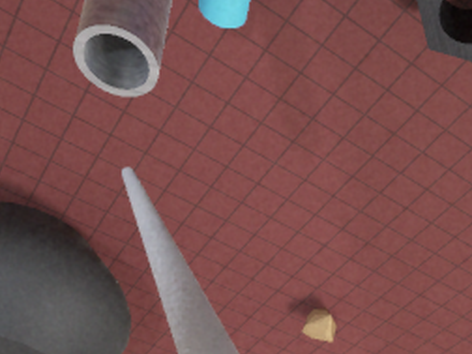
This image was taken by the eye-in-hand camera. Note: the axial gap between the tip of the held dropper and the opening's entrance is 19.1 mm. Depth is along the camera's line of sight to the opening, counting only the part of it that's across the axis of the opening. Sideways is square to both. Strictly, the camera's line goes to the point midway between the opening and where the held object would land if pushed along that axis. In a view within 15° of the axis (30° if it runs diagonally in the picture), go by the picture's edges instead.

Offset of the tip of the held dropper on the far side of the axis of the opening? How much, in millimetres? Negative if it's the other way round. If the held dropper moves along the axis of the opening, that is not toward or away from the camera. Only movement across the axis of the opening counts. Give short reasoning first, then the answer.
Tip at (127, 172), opening at (116, 62)
Gap along the axis ≈ 19.1 mm
Pushed straight in, it lands at (143, 89)
Its miss has a component of 15.6 px further from the camera
Scale that way ≈ 4.64 px/mm
Offset = 15.6 / 4.64 = 3.4 mm
Final answer: 3.4
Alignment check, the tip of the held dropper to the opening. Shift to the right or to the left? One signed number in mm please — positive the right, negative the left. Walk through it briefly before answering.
Tip at (127, 172), opening at (116, 62)
Gap along the axis ≈ 19.1 mm
Pushed straight in, it lands at (143, 89)
Its miss has a component of 31.9 px to the right
Scale that way ≈ 6.5 px/mm
Offset = 31.9 / 6.5 = 4.9 mm
Final answer: -4.9
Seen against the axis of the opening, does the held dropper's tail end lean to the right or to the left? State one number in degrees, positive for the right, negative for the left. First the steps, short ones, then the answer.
Tip at (127, 172)
30 mm back along its center line: (186, 305)
If it were straight, that would be at (98, 323)
The difference has a component of 80.8 px to the right
At about 7.09 px/mm, that's 80.8 / 7.09 = 11.4 mm
Its tail end leans asin(11.4 / 30) = 22° that way, so its tip points to the left
Final answer: 22
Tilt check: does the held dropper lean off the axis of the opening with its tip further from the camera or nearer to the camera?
Further
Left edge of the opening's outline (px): (83, 49)
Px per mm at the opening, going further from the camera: 4.8
